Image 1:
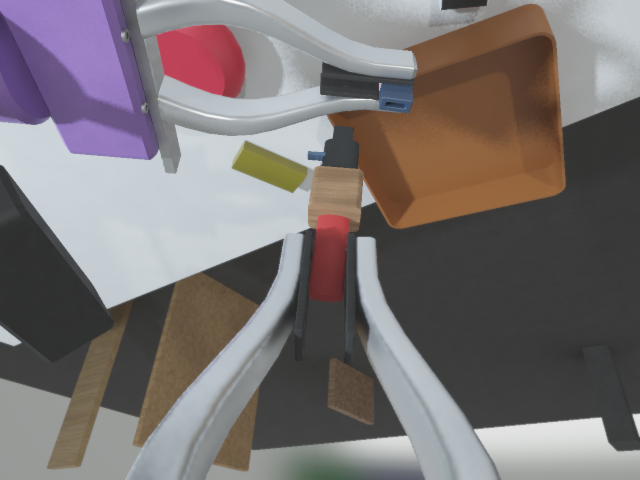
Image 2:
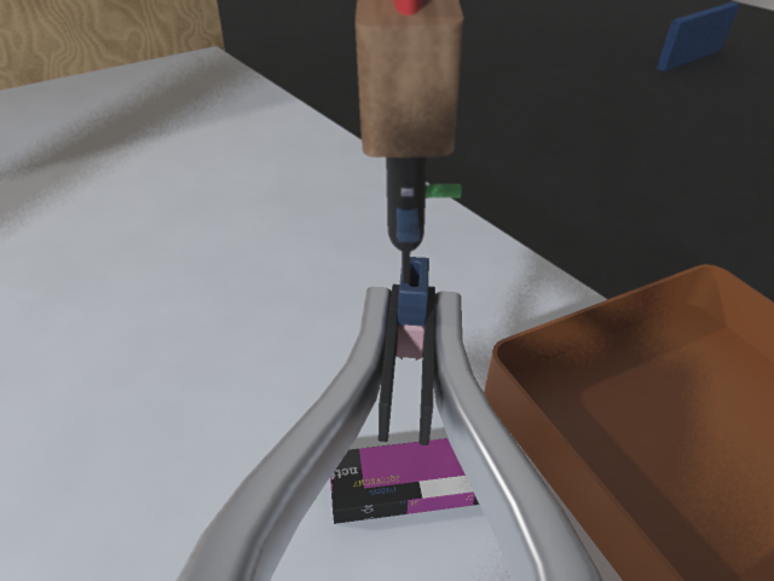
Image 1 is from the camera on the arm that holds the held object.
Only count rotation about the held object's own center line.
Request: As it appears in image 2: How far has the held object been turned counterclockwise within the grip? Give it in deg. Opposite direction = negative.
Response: 0
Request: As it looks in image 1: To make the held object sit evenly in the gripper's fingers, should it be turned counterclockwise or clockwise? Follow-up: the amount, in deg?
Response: 0 degrees
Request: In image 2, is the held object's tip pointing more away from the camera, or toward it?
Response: Away
